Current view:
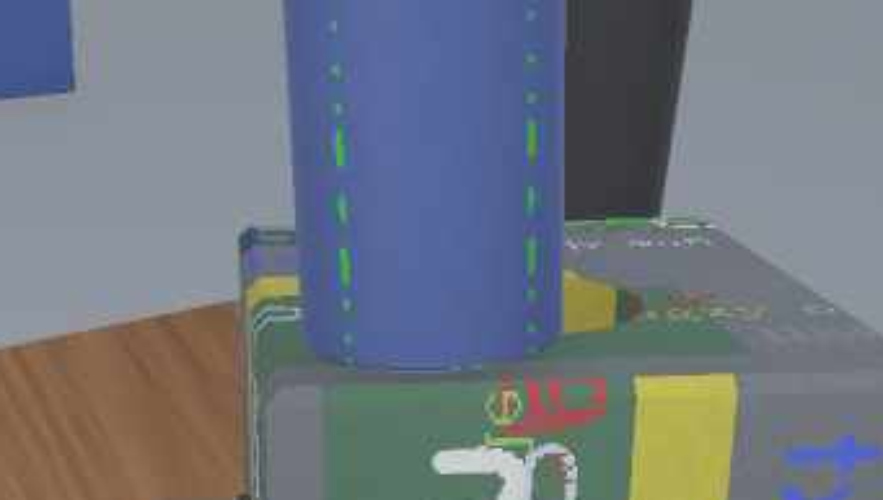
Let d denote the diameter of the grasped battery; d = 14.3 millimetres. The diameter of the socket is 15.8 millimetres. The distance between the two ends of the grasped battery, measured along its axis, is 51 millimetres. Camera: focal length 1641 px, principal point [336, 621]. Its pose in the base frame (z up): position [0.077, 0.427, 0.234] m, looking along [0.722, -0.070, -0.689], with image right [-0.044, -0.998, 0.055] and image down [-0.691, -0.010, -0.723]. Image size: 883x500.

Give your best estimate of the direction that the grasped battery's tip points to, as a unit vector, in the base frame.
[-0.34, -0.09, -0.94]

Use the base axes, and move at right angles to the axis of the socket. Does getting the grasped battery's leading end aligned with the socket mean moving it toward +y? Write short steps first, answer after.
Move to the right ≈ 4.6 mm, along [-0.12, -0.99, 0.09]
Move further from the camera ≈ 11.1 mm, along [0.94, -0.14, -0.32]
y: 4.6 × -0.99 + 11.1 × -0.14 = -6.1 mm
Answer: no

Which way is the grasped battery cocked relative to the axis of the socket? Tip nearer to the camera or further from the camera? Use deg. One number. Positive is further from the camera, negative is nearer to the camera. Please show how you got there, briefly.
Tip at [432, 340]
10 mm back along its center line: [427, 153]
If it were straight, that would be at [435, 153]
The difference has a component of 0.1 px further from the camera
At about 2.95 px/mm, that's 0.1 / 2.95 = 0.0 mm
Its tail end leans asin(0.0 / 10) = 0° that way
Answer: 0

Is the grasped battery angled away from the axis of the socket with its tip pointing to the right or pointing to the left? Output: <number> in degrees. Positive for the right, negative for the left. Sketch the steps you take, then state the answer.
Tip at [432, 340]
10 mm back along its center line: [427, 153]
If it were straight, that would be at [435, 153]
The difference has a component of 8.6 px to the left
At about 19.02 px/mm, that's 8.6 / 19.02 = 0.5 mm
Its tail end leans asin(0.5 / 10) = 3° that way, so its tip points to the right
Answer: 3

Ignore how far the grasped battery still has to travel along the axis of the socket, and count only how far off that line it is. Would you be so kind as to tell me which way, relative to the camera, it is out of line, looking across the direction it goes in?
Toward the camera

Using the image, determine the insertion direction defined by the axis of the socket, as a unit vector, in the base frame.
[-0.33, -0.04, -0.94]
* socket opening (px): [513, 302]
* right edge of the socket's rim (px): [643, 304]
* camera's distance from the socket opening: 10.3 cm
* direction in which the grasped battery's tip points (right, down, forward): [0.05, 0.91, 0.40]
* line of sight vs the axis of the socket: 77°

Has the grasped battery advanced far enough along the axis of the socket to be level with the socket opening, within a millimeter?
yes
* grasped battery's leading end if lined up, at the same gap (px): [514, 295]
